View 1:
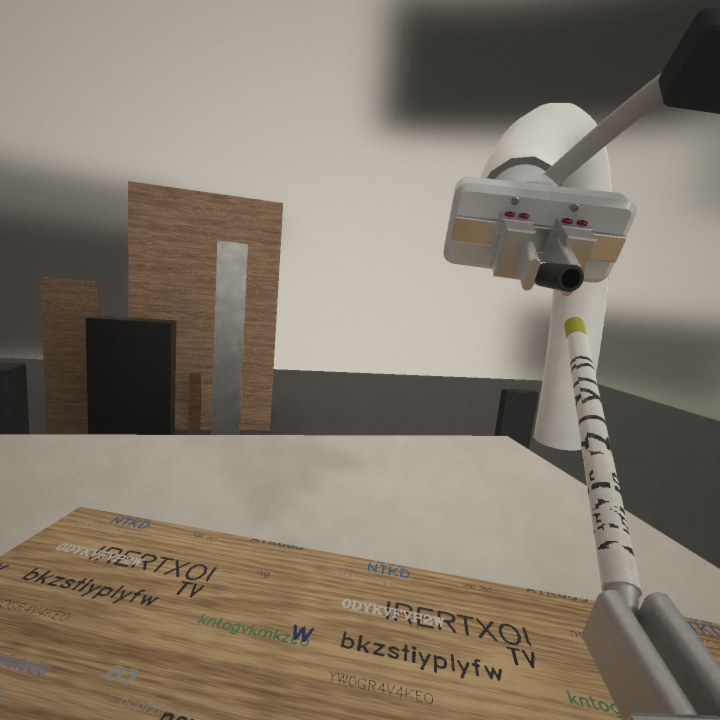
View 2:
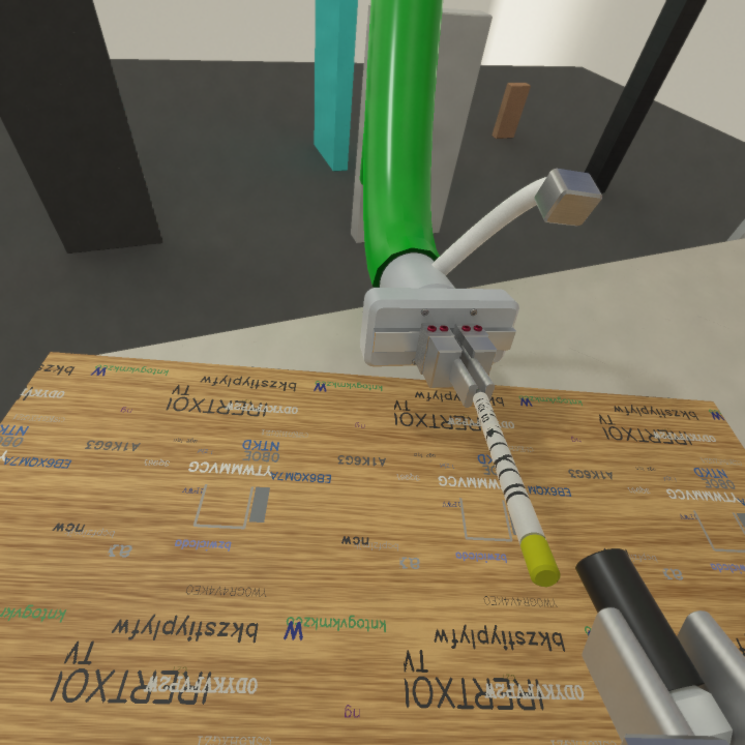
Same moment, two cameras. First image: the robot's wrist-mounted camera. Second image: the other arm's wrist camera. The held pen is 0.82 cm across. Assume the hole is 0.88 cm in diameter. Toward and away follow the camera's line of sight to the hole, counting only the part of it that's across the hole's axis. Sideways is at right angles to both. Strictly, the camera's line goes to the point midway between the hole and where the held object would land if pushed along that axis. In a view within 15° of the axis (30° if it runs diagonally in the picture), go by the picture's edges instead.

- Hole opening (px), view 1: [570, 278]
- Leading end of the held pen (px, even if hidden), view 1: [574, 323]
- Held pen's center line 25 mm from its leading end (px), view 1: [579, 353]
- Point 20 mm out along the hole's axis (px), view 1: [595, 281]
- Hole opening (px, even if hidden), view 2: [599, 559]
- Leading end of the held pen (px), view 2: [546, 578]
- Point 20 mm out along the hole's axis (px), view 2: [560, 487]
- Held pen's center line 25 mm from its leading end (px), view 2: [524, 519]
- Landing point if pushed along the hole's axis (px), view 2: [552, 592]
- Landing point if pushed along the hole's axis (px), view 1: [570, 322]
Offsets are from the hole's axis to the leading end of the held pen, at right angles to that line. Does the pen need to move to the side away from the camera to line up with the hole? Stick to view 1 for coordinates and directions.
No
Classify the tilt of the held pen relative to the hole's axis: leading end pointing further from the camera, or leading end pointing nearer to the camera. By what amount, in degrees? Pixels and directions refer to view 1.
Further, 14°
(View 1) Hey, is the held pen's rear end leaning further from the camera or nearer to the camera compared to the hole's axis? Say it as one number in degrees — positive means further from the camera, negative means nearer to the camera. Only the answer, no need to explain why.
-14
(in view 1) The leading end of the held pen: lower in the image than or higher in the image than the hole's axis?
Lower
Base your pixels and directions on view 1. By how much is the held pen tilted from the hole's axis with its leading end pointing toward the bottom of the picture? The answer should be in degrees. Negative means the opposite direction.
-24
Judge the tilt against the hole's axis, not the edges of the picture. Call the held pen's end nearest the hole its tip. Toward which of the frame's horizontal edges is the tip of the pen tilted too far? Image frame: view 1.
Toward the top edge
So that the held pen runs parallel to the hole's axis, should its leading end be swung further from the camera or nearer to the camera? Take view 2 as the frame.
Further
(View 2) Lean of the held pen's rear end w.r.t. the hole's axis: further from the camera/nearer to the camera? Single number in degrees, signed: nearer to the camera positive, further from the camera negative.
-28
